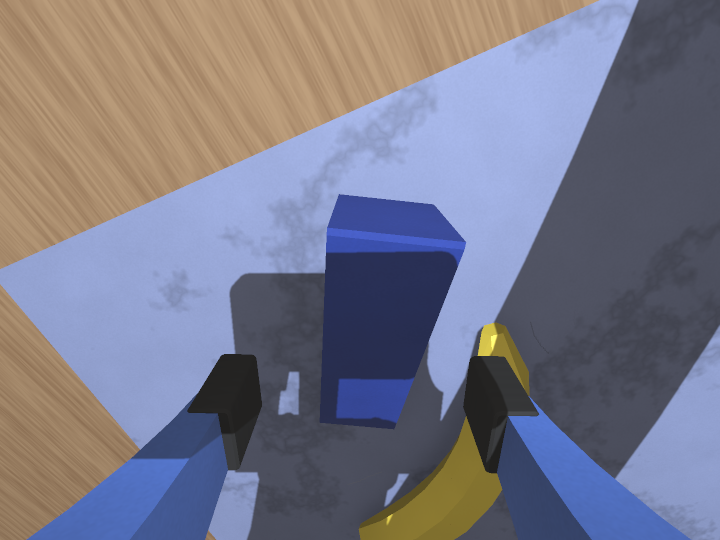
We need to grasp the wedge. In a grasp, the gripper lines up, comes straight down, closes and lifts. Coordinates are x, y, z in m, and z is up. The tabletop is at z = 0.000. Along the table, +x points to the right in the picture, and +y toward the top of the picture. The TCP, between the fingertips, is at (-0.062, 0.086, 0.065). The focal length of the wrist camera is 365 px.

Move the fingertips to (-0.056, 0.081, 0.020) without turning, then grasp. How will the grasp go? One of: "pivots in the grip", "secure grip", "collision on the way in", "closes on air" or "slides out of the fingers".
secure grip

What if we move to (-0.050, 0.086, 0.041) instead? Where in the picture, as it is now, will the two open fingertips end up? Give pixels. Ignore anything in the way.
(322, 329) and (486, 330)

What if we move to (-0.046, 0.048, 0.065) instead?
(334, 495) and (510, 497)

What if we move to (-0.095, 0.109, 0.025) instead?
(181, 236) and (335, 237)

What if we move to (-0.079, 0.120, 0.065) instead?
(155, 239) and (396, 240)

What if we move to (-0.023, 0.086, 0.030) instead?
(409, 310) and (559, 311)

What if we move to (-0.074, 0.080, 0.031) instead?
(252, 328) and (399, 329)

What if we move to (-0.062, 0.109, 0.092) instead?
(193, 372) and (532, 375)

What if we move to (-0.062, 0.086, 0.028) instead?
(288, 306) and (435, 307)
